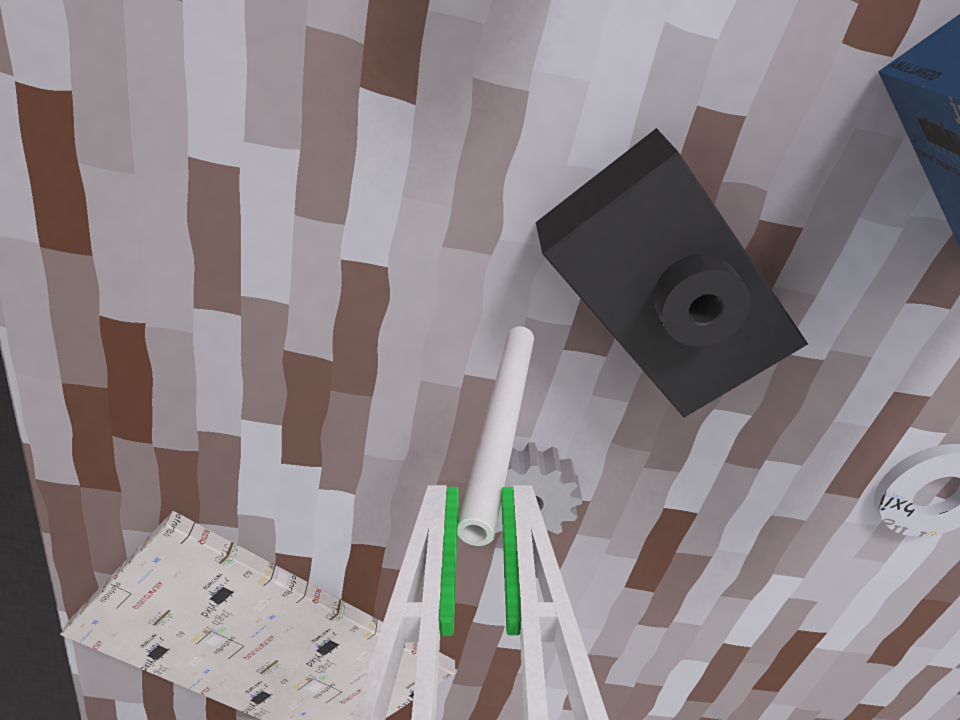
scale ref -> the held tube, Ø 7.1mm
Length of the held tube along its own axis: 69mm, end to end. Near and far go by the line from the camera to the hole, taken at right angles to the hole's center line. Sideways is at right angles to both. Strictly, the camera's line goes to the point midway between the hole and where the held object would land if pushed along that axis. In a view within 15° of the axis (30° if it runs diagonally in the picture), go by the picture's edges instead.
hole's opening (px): (706, 309)
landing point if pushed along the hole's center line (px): (520, 333)
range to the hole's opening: 18.7 cm
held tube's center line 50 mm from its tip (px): (491, 462)
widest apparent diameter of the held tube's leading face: 26 px
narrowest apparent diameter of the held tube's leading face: 22 px
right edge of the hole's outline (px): (722, 303)
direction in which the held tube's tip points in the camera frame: [0.17, -0.54, 0.82]
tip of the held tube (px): (520, 338)
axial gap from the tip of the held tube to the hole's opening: 2.4 mm

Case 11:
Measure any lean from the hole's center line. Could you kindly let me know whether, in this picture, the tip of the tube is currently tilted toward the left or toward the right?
The tip is tilted toward the right.

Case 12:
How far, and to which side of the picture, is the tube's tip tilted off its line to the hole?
10° to the right
